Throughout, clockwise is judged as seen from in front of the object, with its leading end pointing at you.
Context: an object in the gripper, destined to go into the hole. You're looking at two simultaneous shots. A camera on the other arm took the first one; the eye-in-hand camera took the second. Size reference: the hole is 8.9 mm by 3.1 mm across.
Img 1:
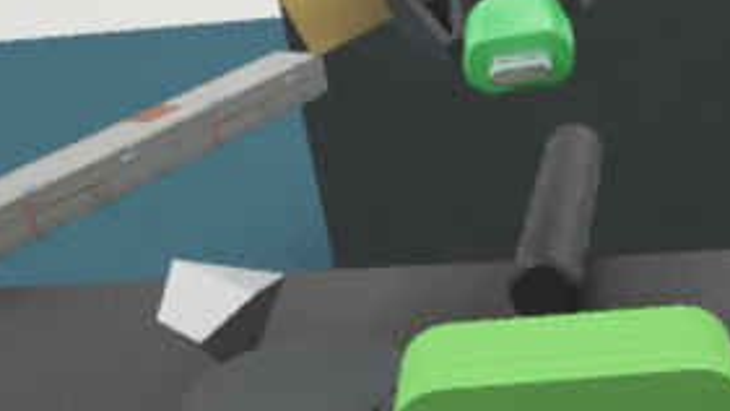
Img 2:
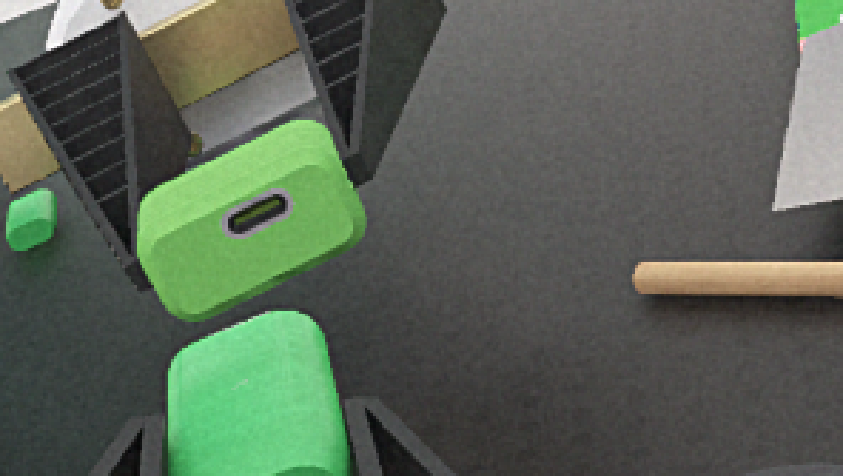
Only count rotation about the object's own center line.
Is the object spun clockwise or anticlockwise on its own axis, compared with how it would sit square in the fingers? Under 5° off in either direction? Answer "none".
clockwise
